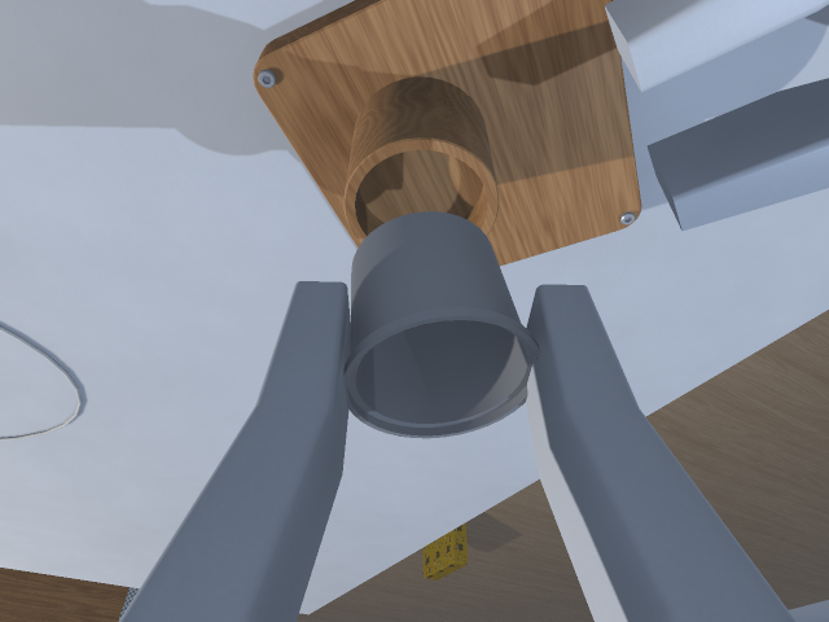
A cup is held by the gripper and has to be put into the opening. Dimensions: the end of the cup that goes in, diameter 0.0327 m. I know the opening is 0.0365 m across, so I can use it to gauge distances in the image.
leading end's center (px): [423, 270]
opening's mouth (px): [421, 209]
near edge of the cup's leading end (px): [422, 211]
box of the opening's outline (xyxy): [355, 149, 487, 259]
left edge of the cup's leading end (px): [351, 277]
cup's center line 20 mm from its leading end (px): [435, 336]
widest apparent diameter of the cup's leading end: 144 px
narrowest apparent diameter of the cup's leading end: 106 px
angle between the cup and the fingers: 6°
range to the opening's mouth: 15.1 cm
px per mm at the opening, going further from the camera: 3.0
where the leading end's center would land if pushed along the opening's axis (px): [421, 191]
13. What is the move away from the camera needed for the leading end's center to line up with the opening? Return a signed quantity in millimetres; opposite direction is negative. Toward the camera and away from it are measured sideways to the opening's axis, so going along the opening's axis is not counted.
6
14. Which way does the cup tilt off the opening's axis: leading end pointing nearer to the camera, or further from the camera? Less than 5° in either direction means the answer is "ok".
ok
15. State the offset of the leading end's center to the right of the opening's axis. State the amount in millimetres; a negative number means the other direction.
0
